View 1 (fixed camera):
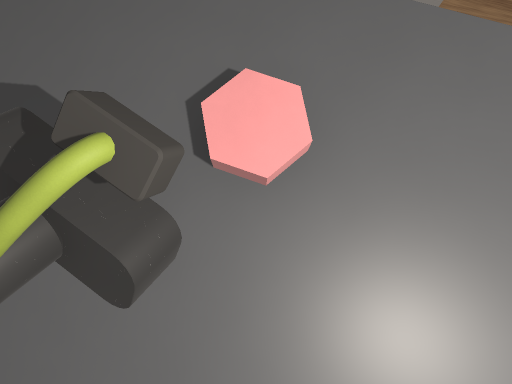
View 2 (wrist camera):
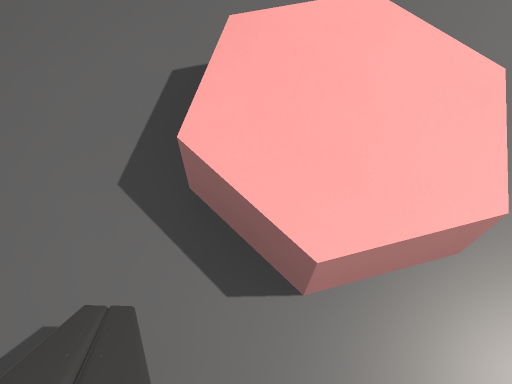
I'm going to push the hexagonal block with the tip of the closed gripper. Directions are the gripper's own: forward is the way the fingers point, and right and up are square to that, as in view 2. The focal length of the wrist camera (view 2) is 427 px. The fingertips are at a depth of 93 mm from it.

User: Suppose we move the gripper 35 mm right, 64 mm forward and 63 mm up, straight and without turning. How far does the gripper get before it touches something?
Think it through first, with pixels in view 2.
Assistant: Path of the gripper's tip: (114, 330) to (275, 6)
Height above the table: 12 mm to 26 mm
After 36 mm, a finger hits the hexagonal block at (204, 163).
Answer: About 36 mm
